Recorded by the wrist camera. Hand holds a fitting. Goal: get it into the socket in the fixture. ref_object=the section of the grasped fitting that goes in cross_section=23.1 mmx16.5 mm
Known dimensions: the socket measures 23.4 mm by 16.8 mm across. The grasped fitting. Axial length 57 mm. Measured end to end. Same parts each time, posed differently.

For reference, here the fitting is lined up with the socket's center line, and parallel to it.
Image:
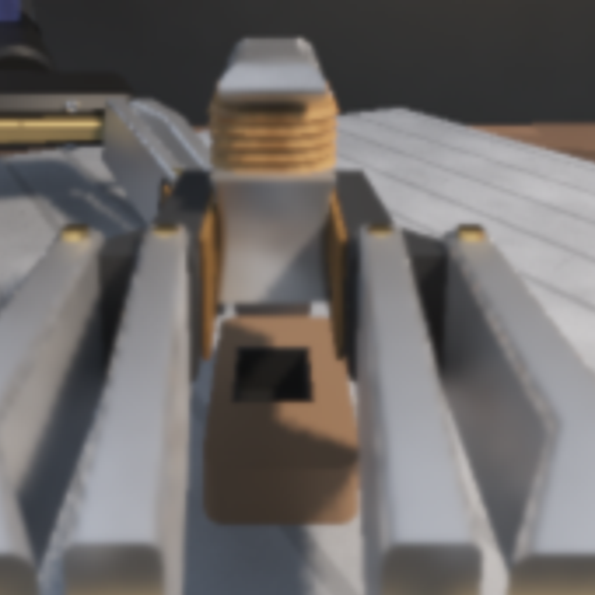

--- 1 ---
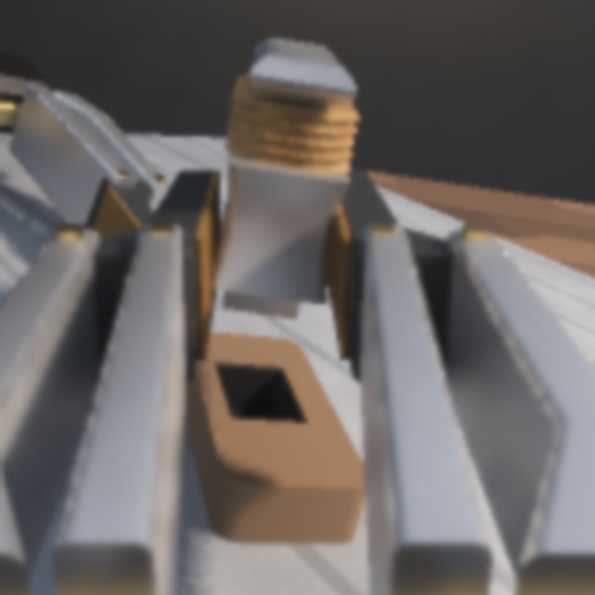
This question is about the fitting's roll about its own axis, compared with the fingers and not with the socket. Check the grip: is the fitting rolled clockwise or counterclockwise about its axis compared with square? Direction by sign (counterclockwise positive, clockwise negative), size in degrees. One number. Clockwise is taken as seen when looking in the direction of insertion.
0
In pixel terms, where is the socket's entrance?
(258, 390)

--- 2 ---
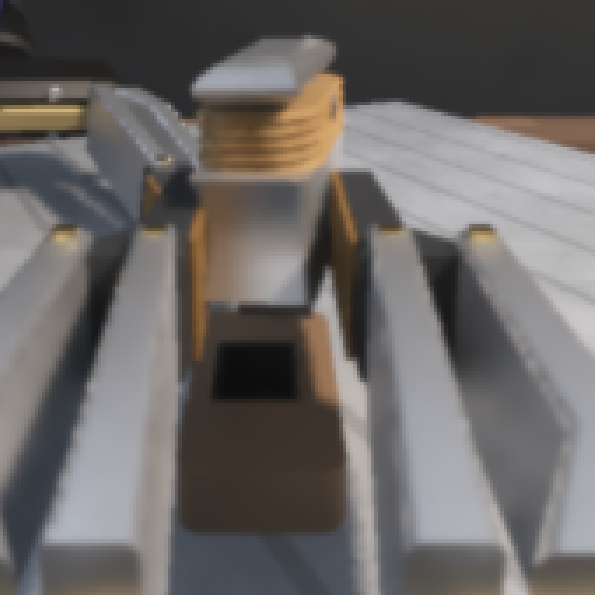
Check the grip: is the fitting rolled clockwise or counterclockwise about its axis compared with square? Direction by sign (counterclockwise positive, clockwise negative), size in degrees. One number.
-12
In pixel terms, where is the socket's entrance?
(256, 369)

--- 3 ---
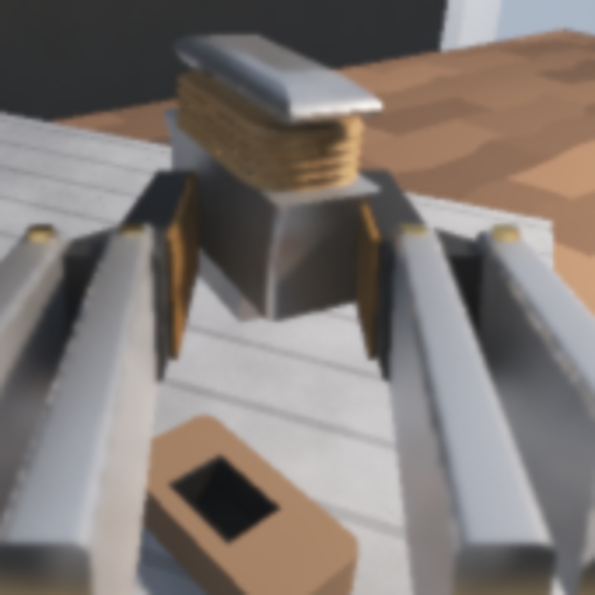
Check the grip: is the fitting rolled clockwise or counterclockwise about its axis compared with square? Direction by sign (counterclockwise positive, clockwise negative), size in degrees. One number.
+29
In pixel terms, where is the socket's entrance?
(223, 496)

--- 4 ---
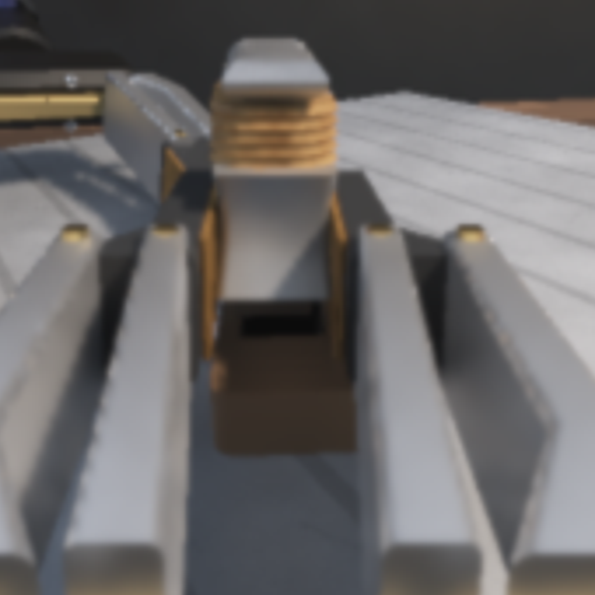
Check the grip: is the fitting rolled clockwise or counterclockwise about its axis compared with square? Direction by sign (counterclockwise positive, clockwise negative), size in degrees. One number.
+2
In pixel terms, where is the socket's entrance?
(281, 310)

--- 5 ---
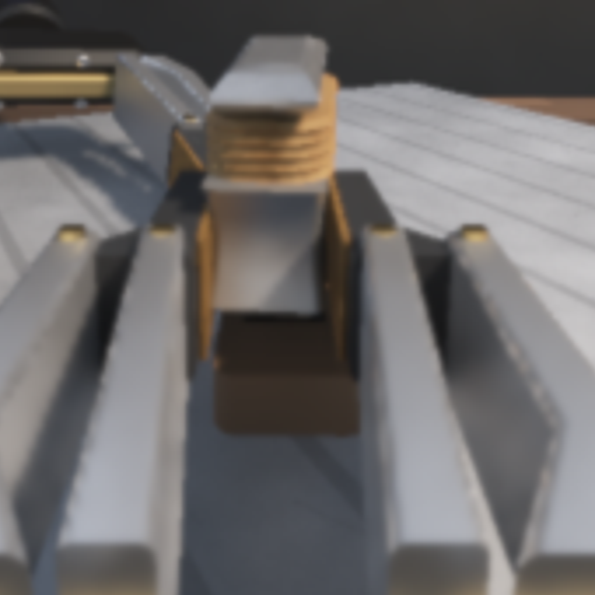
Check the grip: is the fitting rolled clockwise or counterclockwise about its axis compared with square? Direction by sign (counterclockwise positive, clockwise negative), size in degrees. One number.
-5
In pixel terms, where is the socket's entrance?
(283, 297)
